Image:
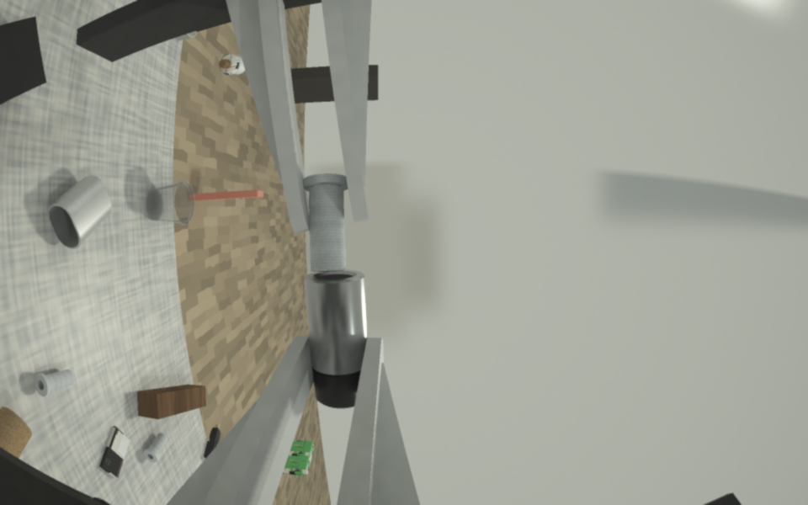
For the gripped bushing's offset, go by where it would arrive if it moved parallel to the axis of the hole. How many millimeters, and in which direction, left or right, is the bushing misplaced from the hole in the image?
1.4 mm, left
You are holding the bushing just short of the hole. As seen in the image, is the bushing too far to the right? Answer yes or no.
No
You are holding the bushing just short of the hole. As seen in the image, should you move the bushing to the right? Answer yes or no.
Yes
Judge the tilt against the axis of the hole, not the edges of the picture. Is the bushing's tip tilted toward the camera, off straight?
Yes.
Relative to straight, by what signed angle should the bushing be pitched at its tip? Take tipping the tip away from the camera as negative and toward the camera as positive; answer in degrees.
-12.0°
